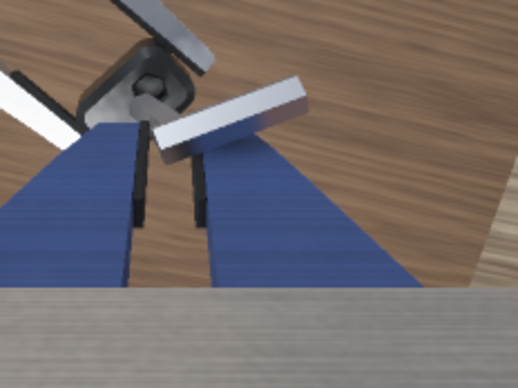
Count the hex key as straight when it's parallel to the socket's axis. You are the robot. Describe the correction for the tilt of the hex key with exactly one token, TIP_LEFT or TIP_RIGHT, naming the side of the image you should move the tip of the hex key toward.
TIP_RIGHT

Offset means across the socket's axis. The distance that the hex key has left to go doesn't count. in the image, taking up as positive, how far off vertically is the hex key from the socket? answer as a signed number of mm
-1 mm

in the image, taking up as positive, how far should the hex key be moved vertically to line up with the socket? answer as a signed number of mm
+1 mm

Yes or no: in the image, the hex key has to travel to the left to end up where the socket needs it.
No

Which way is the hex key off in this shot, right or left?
It's off to the left.

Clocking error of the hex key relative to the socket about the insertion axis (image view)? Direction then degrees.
CW 23 deg

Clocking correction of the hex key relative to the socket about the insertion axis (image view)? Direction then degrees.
CCW 23 deg

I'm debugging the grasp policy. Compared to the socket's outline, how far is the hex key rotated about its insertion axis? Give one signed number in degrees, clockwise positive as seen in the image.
23°

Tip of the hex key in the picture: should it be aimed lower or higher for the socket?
higher

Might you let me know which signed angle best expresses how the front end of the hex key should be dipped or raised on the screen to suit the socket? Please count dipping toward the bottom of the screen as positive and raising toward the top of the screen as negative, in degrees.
-7°
